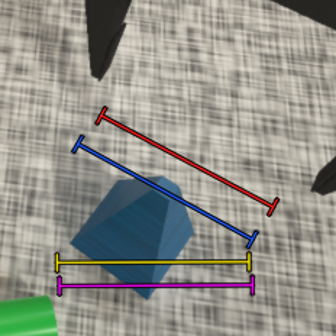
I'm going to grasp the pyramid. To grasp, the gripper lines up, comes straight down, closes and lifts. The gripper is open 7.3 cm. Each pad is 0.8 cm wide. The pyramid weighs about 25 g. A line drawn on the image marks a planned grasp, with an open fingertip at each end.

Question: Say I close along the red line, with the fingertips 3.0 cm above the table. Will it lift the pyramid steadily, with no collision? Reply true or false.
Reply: false
